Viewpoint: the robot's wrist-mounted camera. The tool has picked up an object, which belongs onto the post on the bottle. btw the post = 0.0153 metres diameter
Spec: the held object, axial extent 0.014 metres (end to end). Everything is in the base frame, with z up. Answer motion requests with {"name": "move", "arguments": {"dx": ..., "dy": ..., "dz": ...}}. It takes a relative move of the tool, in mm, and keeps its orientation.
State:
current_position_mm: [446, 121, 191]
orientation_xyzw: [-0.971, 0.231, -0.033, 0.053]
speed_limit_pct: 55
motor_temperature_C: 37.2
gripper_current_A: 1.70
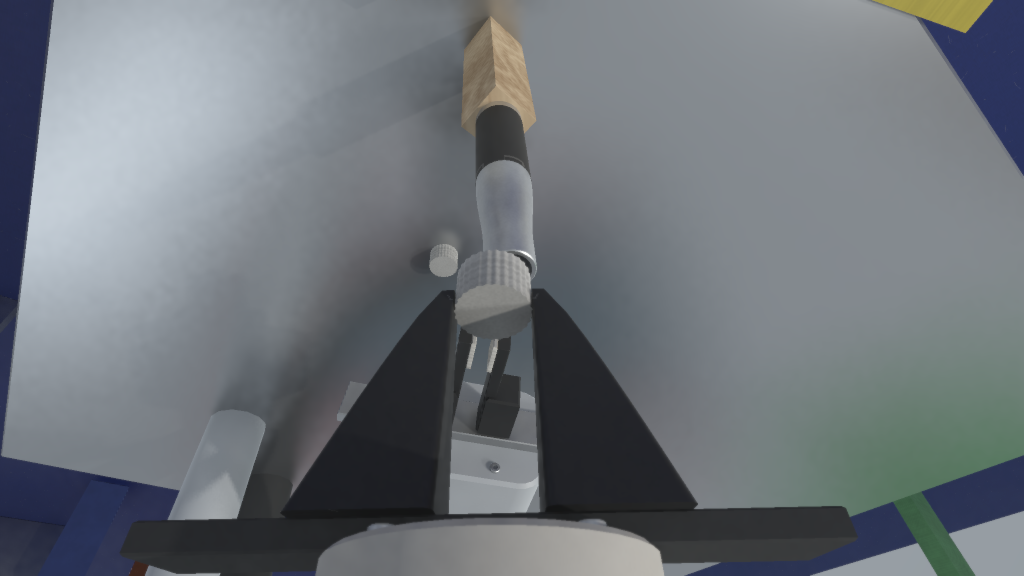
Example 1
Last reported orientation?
[-0.971, 0.231, -0.033, 0.053]
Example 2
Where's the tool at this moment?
[446, 121, 191]
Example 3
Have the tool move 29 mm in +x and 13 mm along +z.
{"name": "move", "arguments": {"dx": 29, "dy": 0, "dz": 13}}
